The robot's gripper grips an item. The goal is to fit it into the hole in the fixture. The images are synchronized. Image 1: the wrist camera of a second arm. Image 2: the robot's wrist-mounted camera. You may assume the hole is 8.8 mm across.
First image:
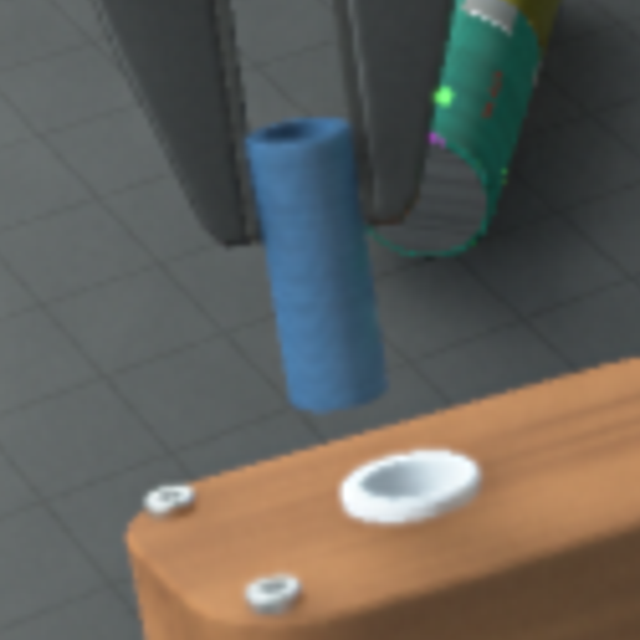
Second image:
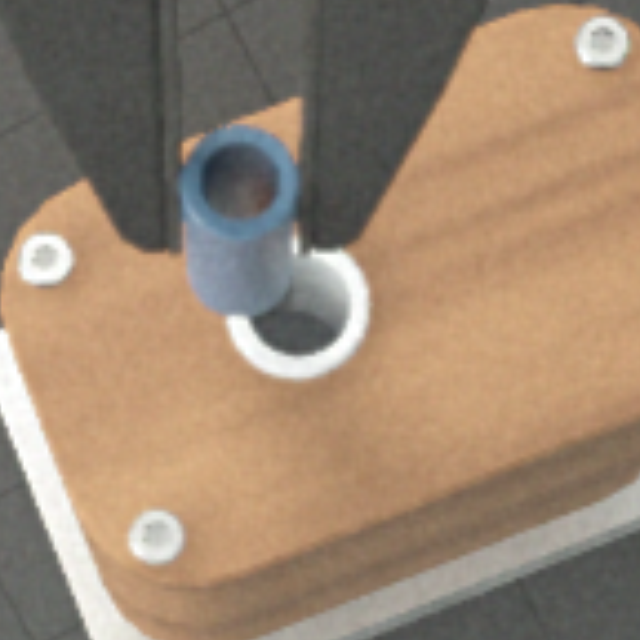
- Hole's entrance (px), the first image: x=410, y=477
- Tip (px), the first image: x=339, y=392
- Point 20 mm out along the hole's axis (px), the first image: x=376, y=251
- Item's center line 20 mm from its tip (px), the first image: x=302, y=161
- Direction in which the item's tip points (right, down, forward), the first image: [0.13, 0.90, 0.42]
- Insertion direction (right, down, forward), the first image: [0.13, 0.90, 0.42]
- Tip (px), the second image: x=239, y=266
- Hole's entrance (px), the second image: x=298, y=304
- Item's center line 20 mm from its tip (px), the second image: x=239, y=192
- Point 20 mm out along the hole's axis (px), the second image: x=305, y=237
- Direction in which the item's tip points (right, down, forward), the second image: [0.00, 0.15, 0.99]
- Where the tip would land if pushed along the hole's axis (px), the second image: x=239, y=292
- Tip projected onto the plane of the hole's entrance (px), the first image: x=353, y=481

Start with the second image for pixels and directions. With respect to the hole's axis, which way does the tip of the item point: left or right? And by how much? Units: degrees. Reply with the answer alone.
0.0 degrees

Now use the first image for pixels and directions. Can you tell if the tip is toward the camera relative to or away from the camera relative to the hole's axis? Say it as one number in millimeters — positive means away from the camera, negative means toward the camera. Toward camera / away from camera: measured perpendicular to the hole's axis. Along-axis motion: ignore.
1.2

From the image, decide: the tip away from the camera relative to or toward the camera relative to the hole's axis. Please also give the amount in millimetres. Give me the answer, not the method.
Away, 1.2 mm
